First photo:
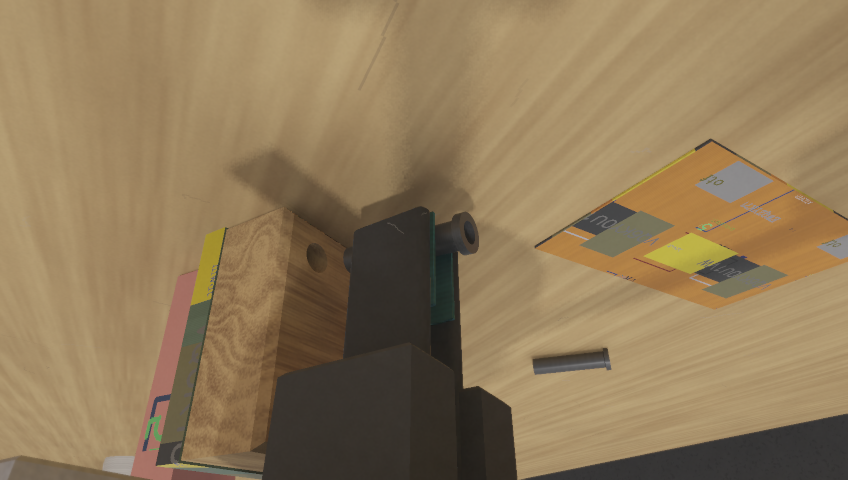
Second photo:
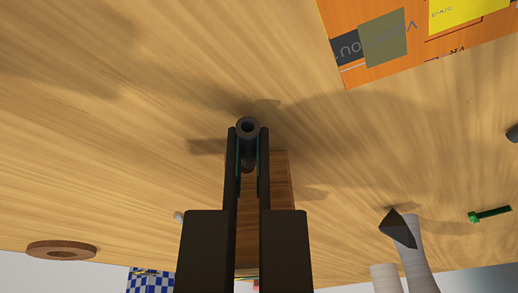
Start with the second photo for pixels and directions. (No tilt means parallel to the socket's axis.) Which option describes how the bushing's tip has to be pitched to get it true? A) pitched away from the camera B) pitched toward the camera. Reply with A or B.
B

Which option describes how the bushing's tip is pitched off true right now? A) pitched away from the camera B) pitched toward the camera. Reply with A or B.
A

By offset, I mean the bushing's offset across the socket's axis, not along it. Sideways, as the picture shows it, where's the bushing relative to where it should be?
Too far right

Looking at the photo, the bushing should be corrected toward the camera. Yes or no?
No

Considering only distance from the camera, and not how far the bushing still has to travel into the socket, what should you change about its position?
Move it farther from the camera
